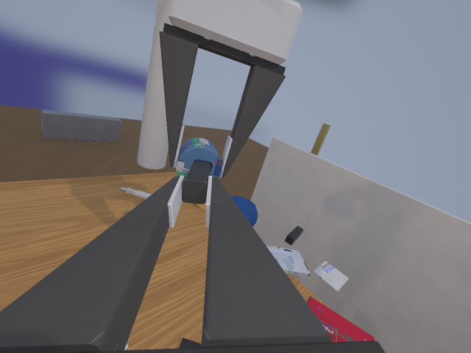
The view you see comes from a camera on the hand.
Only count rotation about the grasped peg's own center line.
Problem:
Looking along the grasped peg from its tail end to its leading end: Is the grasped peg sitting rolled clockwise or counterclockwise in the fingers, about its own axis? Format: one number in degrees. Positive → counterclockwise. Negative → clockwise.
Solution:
-6
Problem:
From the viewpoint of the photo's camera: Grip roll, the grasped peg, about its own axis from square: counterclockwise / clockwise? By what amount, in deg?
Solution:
6° clockwise
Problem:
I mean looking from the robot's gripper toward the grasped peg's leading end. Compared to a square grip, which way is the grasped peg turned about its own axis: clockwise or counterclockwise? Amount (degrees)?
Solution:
6° clockwise
